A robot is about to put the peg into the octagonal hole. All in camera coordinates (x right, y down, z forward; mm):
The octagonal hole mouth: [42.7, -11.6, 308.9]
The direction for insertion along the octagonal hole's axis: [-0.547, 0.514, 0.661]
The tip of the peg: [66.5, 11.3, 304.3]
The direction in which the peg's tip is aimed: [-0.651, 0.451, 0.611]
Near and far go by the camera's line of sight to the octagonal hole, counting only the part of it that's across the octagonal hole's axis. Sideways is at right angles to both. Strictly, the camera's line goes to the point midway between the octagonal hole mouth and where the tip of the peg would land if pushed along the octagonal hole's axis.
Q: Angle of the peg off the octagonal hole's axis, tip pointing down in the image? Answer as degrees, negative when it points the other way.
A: -6
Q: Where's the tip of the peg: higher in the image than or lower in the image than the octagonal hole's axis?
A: lower
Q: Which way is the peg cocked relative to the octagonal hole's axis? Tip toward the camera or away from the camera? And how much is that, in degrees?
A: toward, 4°
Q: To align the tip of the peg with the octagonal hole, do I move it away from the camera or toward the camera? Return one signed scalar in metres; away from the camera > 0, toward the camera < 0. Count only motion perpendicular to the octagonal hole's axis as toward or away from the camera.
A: -0.002
